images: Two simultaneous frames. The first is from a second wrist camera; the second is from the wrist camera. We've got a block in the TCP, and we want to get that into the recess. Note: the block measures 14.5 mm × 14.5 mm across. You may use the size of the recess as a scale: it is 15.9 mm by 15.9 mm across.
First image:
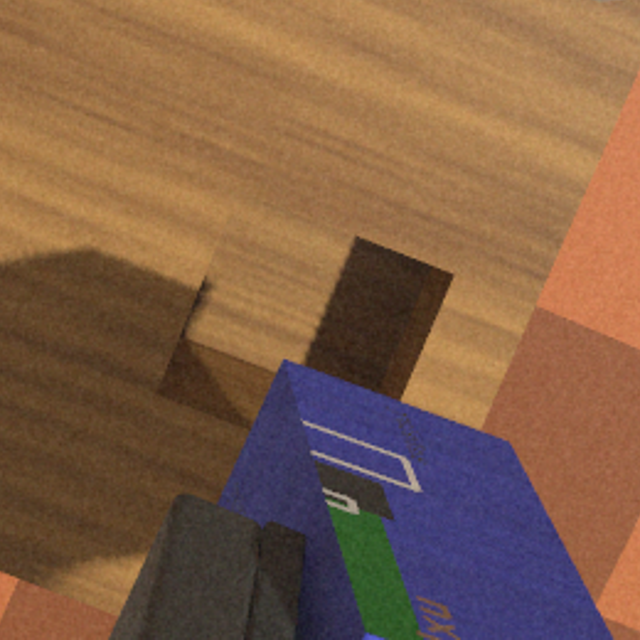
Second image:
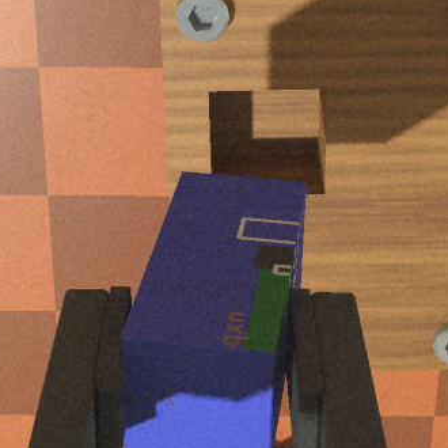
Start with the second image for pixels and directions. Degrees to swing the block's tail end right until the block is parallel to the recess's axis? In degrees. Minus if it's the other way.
9.2

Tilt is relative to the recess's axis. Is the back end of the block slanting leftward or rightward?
It slants leftward.

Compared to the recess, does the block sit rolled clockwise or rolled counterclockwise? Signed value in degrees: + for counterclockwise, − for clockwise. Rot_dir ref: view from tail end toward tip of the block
-2.1

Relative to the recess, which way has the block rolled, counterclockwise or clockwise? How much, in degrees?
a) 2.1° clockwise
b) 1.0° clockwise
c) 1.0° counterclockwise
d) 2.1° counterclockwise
a

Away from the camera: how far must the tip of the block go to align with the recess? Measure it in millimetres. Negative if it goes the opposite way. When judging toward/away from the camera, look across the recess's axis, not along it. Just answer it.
1

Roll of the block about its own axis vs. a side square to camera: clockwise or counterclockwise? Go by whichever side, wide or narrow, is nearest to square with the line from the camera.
counterclockwise

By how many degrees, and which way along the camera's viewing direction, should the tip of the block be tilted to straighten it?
2.4° away from the camera

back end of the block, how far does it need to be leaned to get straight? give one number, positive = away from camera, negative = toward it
-2.4°
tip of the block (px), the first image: (346,509)
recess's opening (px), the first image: (304,334)
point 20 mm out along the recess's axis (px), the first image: (289,450)
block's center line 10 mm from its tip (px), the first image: (372,590)
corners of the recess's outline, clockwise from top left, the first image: (239,189), (455,274), (367,475), (155,394)
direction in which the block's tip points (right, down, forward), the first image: [-0.17, -0.19, 0.97]
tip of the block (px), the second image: (242,228)
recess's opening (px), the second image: (268,143)
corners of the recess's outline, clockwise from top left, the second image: (208,91), (327,88), (324,194), (211,196)
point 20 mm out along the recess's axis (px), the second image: (274,212)
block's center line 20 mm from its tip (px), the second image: (216,329)
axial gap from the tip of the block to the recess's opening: 24 mm
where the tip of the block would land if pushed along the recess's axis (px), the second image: (239,142)
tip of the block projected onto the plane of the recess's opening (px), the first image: (355,359)
